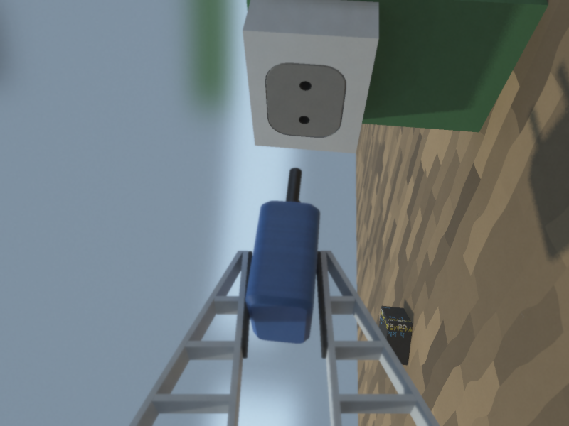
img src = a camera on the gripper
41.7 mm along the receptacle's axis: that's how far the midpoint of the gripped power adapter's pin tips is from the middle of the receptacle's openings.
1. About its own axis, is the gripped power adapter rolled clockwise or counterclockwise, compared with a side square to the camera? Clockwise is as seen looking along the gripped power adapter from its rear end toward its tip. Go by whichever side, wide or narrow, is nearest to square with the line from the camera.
Counterclockwise

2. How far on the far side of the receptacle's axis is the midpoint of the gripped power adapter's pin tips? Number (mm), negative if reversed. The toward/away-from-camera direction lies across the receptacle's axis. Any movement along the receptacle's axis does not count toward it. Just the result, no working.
1.2

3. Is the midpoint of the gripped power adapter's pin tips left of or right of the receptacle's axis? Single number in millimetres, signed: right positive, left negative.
0.4

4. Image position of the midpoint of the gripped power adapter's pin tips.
[295, 186]

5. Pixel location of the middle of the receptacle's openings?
[304, 103]

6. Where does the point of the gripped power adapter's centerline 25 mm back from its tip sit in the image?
[288, 246]

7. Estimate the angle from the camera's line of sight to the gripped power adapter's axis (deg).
54

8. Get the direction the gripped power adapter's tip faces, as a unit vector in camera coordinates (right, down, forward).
[0.11, -0.84, 0.54]

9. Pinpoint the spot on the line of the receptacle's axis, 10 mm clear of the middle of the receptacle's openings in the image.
[302, 121]

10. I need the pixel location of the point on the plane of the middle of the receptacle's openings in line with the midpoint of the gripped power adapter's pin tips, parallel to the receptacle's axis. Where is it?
[305, 106]

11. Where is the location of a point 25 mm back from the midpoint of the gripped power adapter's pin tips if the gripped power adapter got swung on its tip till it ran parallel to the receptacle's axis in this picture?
[288, 246]

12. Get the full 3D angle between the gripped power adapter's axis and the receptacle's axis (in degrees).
1
